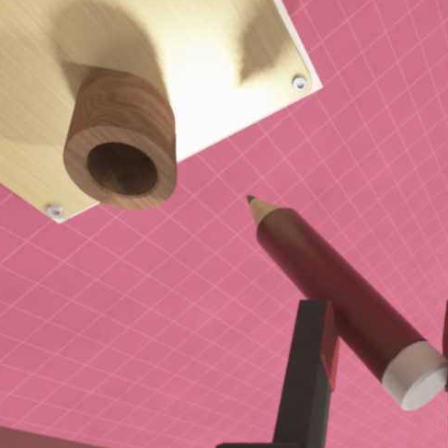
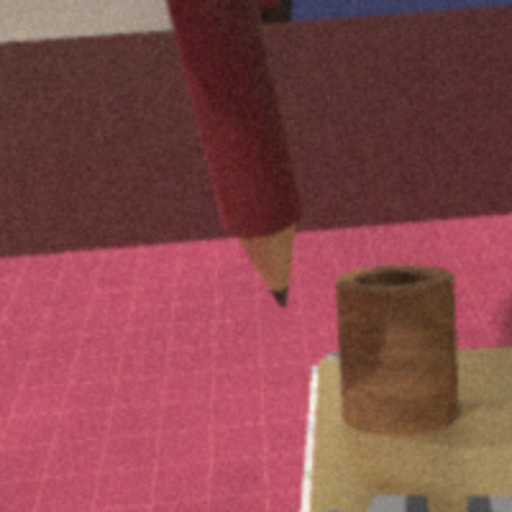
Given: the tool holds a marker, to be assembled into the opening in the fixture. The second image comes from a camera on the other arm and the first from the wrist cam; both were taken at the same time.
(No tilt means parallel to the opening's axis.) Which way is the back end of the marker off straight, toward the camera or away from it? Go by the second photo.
Toward the camera, by 20°.
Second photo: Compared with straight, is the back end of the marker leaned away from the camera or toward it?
Toward the camera
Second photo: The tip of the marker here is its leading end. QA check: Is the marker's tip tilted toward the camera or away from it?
The tip is tilted 20° away from the camera.
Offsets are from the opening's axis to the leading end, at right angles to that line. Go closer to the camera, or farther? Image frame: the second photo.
Farther.
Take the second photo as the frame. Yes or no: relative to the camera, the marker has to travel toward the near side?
No
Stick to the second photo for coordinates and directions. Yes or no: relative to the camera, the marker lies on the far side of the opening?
No
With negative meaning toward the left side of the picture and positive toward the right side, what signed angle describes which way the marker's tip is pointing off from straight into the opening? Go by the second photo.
+7°
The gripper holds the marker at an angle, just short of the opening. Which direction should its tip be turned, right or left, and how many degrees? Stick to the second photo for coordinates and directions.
Left, 7 degrees
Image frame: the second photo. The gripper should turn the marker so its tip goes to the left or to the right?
So the tip goes to the left.
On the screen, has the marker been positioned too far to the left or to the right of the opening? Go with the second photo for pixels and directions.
It has been positioned too far to the left.
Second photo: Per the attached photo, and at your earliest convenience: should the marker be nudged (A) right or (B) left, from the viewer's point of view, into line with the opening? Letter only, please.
A
